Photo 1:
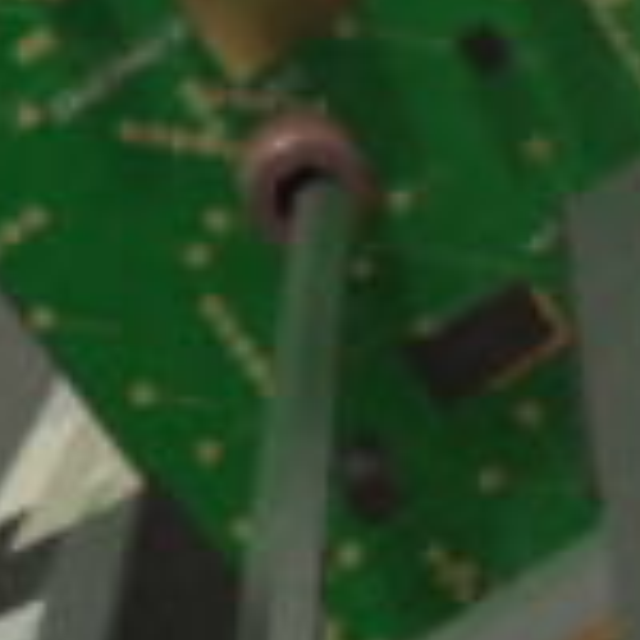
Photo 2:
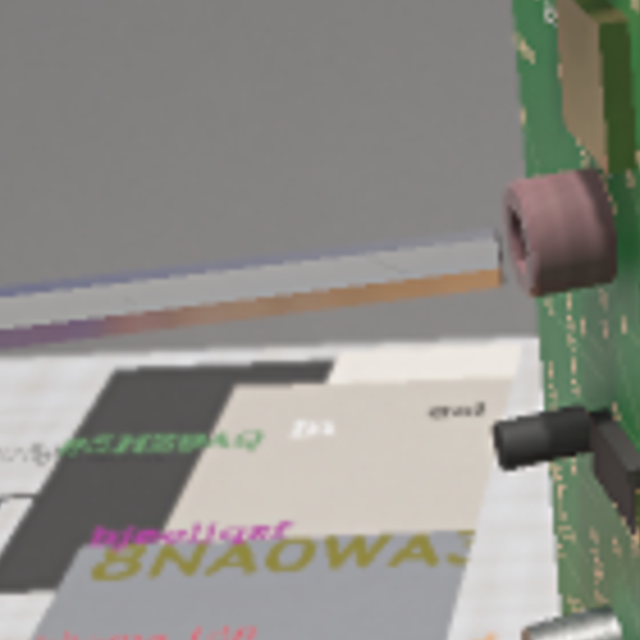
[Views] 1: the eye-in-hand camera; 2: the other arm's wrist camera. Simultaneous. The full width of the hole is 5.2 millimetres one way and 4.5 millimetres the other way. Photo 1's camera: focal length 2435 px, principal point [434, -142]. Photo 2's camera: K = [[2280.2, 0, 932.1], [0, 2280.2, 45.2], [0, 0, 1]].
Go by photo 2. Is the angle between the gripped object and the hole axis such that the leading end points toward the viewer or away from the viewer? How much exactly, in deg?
9° toward

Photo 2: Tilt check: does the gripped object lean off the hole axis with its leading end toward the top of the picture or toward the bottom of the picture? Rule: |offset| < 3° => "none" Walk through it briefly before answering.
Leading end at [501, 257]
30 mm back along its center line: [70, 309]
If it were straight, that would be at [70, 338]
The difference has a component of 28.3 px toward the top of the picture
At about 14.44 px/mm, that's 28.3 / 14.44 = 2.0 mm
Its tail end leans asin(2.0 / 30) = 4° that way, so its leading end points toward the bottom of the picture
Answer: Down

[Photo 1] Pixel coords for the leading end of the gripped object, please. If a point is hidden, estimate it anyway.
[325, 204]

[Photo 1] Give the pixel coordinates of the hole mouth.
[307, 196]

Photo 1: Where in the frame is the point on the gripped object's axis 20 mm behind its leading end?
[311, 337]

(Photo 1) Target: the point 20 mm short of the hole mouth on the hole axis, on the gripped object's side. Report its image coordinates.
[338, 294]

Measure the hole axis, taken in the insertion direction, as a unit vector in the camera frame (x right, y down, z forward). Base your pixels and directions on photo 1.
[-0.15, -0.17, 0.97]

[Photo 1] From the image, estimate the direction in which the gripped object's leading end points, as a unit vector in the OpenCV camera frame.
[0.00, -0.27, 0.96]

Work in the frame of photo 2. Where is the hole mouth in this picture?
[517, 240]

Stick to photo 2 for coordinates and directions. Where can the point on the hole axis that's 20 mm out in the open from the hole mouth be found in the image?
[239, 292]

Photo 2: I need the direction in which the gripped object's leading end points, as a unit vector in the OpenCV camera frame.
[0.97, -0.10, 0.23]

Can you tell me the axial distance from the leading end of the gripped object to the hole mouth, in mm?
1.5

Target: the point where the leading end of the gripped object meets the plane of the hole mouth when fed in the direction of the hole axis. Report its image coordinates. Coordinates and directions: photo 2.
[521, 253]

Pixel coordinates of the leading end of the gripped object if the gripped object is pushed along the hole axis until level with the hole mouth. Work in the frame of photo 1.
[323, 198]

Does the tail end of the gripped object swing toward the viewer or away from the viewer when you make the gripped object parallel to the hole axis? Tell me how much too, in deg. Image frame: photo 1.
3° toward

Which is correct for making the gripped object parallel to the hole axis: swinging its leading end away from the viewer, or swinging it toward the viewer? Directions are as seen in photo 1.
Away
